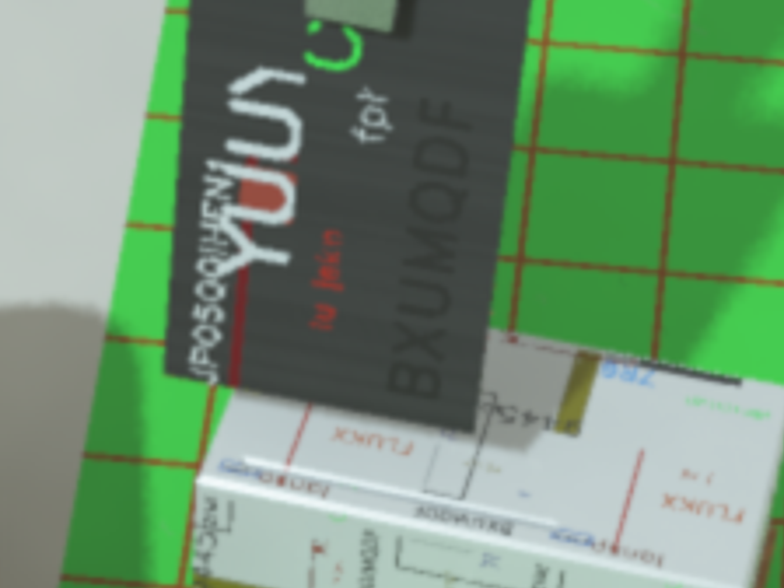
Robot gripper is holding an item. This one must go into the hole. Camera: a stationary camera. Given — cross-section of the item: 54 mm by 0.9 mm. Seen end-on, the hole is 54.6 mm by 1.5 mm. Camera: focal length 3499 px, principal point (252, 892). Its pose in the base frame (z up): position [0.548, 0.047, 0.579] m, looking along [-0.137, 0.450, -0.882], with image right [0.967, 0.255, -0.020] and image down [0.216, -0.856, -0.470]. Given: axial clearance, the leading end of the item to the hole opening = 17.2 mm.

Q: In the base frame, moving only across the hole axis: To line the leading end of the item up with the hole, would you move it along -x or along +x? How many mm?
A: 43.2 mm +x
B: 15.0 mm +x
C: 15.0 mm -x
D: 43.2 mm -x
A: B
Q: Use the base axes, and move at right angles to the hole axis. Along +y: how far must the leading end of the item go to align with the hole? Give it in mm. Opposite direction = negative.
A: 1.2
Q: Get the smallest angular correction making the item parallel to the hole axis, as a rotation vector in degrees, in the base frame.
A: [11, 1, 0]
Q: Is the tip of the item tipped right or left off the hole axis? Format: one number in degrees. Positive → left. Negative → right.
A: 1
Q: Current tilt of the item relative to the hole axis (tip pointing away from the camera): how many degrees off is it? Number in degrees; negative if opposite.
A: -11
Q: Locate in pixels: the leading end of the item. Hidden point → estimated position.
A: (317, 404)
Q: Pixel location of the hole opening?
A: (398, 494)
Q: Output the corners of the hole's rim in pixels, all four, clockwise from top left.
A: (250, 460), (550, 522), (548, 528), (248, 466)
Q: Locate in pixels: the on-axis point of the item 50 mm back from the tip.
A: (345, 130)
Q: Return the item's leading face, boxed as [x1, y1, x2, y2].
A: [169, 375, 466, 434]
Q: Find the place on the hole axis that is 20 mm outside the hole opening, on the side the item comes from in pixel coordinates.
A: (407, 405)
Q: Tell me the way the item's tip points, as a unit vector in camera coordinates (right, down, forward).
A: [-0.08, 0.79, 0.61]
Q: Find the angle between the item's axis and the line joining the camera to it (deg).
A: 61°
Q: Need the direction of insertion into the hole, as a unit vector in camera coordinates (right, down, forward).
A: [-0.04, 0.66, 0.75]
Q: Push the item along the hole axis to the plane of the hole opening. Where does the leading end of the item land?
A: (312, 481)
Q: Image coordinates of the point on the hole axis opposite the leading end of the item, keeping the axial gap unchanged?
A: (406, 417)
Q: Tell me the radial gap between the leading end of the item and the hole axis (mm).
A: 15.1 mm
